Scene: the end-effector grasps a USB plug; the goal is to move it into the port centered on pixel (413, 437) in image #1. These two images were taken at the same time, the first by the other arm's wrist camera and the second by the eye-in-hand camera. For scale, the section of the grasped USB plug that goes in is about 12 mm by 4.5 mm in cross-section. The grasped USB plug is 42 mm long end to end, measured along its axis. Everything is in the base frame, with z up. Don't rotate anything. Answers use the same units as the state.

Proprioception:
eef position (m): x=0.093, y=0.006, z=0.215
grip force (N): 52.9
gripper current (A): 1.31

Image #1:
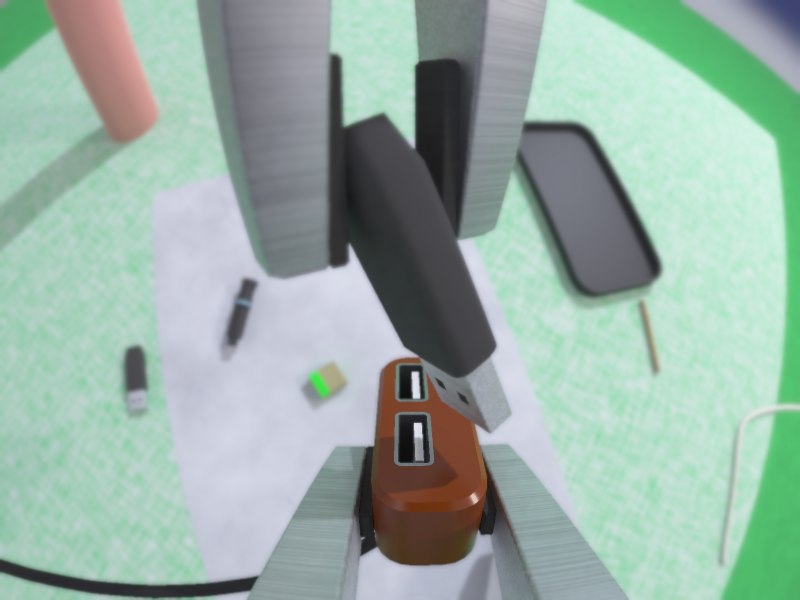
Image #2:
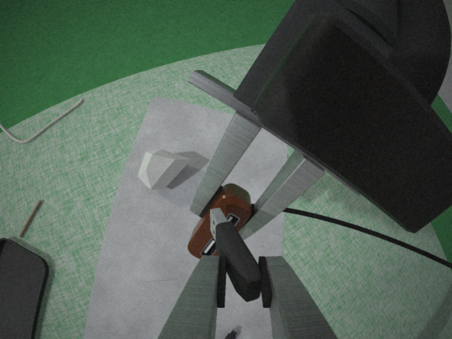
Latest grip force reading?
52.9 N
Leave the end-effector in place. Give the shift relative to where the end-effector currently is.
x=0.000, y=0.000, z=0.000
